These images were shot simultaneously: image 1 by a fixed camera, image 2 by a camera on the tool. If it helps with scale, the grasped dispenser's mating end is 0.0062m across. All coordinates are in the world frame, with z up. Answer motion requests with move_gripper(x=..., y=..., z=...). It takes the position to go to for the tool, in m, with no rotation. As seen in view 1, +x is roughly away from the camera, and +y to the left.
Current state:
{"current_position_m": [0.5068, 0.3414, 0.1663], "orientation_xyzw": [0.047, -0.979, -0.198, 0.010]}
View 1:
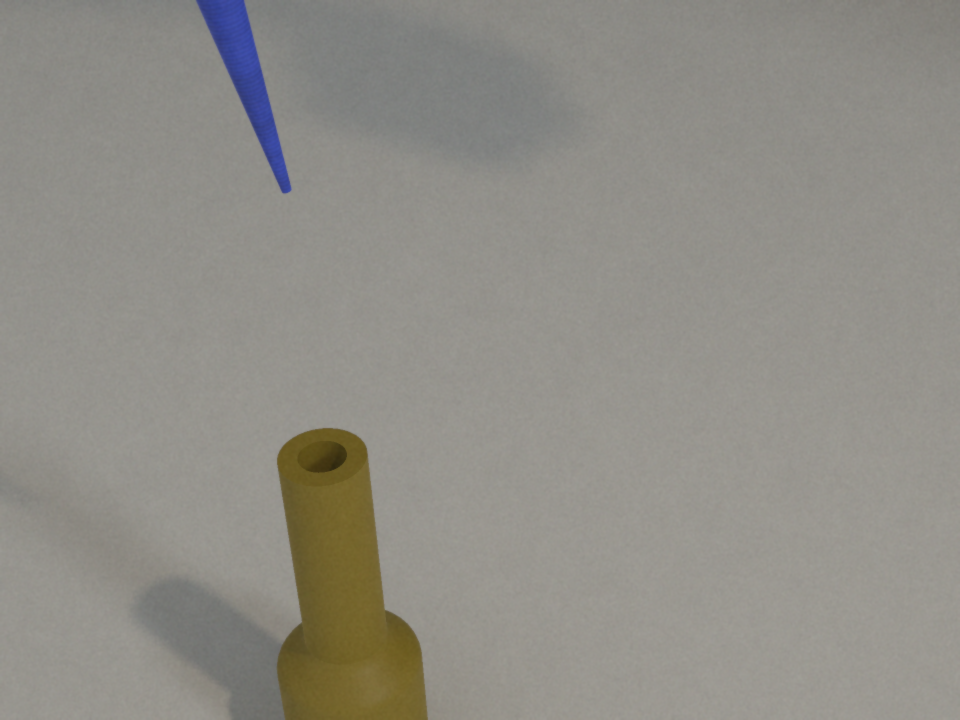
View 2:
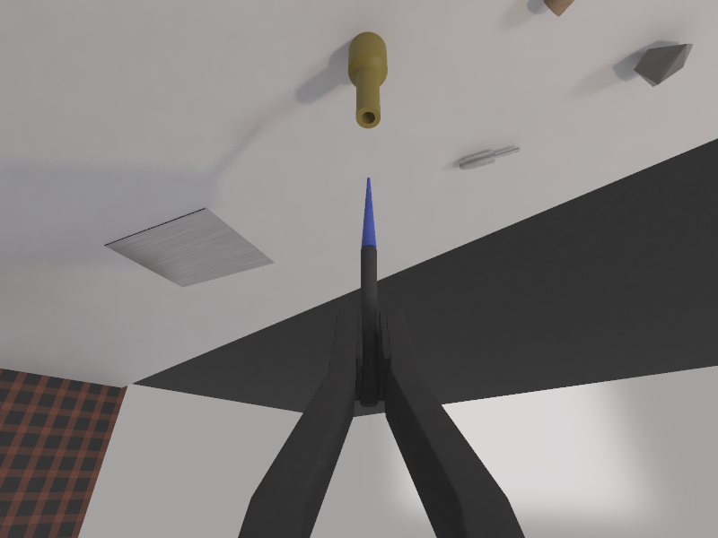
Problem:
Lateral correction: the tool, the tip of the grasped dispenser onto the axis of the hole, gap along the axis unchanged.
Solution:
move_gripper(x=0.5067, y=0.3414, z=0.1663)
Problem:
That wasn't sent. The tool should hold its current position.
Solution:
move_gripper(x=0.5068, y=0.3414, z=0.1663)
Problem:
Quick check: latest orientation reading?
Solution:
[0.047, -0.979, -0.198, 0.010]
